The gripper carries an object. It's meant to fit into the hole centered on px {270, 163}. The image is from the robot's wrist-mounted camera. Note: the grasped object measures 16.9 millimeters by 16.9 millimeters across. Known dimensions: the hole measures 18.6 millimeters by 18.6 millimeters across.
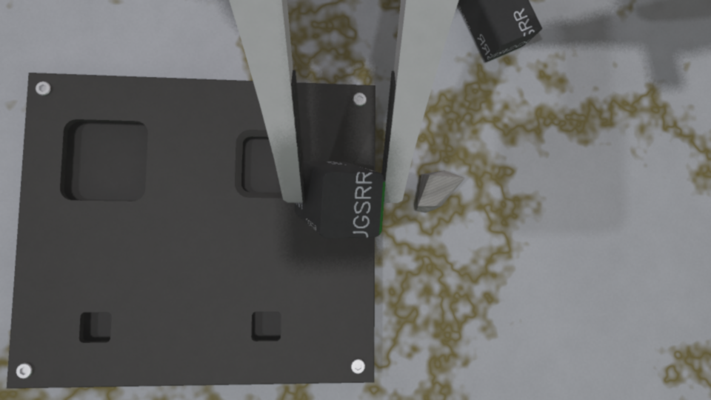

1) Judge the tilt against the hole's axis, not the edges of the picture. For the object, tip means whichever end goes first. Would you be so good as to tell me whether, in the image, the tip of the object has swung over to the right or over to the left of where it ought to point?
It has swung 15° over to the left.
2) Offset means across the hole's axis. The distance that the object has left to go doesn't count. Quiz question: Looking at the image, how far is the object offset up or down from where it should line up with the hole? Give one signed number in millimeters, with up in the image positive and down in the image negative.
-9.6 mm
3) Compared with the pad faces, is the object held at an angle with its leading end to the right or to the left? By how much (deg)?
left, 19 degrees
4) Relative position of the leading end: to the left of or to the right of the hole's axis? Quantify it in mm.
right, 16.8 mm
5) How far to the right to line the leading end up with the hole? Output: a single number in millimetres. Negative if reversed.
-16.8
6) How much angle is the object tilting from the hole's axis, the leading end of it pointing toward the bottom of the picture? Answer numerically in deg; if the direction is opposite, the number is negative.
-15
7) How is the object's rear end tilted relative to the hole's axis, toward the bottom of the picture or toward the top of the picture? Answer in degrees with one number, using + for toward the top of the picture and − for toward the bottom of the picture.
-15
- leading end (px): (322, 189)
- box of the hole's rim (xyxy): [240, 135, 299, 192]
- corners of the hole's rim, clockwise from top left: (242, 135), (299, 136), (298, 192), (240, 191)
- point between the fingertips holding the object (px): (342, 197)
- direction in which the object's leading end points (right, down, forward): [-0.34, -0.17, 0.92]
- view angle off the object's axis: 19 degrees
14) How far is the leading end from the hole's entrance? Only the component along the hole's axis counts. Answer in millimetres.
Can't tell exactly from nearly end-on: about 10 to 28 mm. A look from the side would help.
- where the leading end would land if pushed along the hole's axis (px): (321, 193)
